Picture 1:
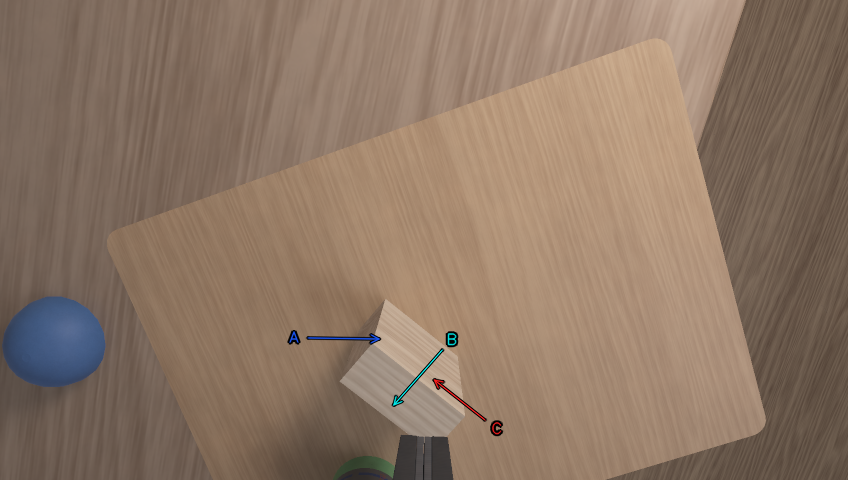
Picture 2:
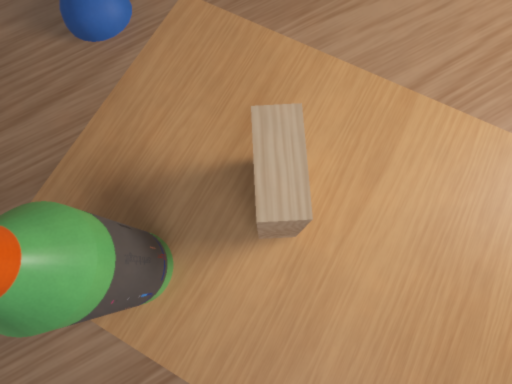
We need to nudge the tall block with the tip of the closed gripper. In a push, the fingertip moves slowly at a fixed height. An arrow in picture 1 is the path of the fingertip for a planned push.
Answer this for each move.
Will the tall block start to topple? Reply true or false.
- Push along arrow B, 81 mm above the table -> true
